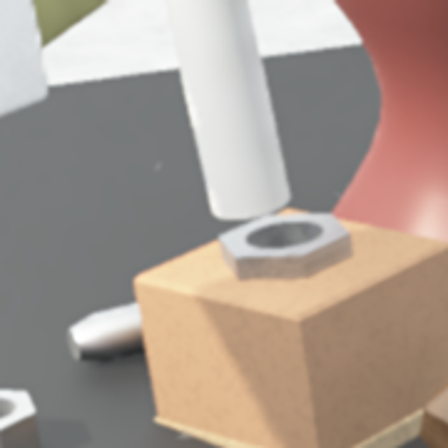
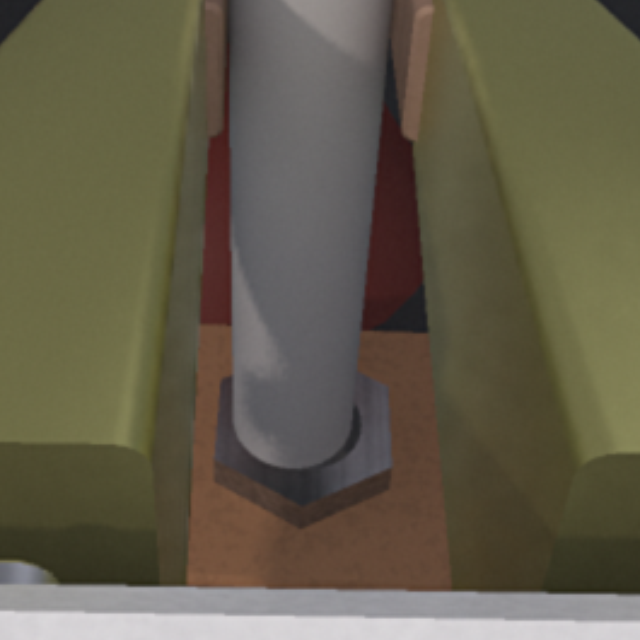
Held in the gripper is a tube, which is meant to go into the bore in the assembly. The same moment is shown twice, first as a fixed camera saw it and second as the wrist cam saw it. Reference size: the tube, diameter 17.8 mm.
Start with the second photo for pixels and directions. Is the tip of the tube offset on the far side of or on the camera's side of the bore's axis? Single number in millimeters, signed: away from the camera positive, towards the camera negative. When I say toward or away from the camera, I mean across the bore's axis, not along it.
-6.8
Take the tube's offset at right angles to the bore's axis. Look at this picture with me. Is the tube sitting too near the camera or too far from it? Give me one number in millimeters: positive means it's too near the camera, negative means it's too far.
+6.8 mm
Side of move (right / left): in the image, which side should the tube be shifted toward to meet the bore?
Right
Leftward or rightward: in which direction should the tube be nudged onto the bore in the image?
Rightward
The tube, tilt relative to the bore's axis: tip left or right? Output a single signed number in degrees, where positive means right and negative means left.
0.1
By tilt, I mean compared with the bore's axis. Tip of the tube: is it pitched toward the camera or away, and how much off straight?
Away, 4.3°
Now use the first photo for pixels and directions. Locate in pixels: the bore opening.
(284, 234)
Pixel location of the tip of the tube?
(251, 203)
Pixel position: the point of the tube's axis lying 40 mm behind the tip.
(214, 33)
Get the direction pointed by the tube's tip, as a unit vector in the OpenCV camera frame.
[0.14, 0.84, 0.52]
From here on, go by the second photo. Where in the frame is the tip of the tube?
(292, 416)
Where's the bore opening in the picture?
(303, 421)
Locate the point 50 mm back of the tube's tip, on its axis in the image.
(302, 180)
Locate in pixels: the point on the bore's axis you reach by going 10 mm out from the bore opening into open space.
(306, 380)
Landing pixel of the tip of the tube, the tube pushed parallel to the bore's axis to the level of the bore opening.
(290, 456)
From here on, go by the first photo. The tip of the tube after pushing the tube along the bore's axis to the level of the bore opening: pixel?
(257, 242)
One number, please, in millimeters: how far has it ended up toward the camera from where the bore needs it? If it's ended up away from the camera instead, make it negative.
+3.1 mm
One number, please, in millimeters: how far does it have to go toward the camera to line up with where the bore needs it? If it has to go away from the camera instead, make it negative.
-3.1 mm
